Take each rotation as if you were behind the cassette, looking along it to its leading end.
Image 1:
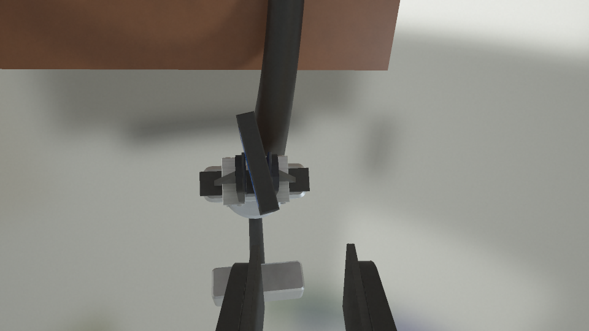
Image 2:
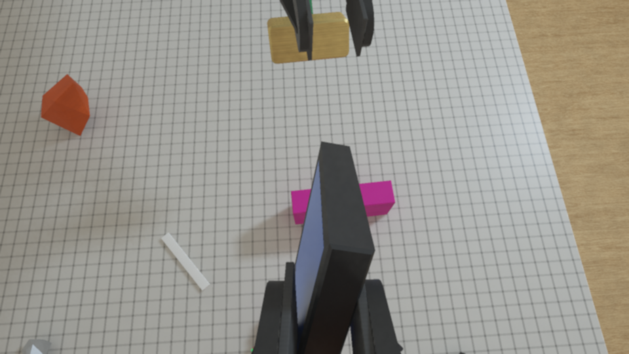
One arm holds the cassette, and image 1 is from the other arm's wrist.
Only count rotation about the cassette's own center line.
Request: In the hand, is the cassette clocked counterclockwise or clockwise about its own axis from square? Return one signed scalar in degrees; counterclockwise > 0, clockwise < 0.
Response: -12.0
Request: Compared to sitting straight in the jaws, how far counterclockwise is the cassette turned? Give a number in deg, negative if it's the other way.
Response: -12.0
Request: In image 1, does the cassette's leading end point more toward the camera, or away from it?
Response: toward
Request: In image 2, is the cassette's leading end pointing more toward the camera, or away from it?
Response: away
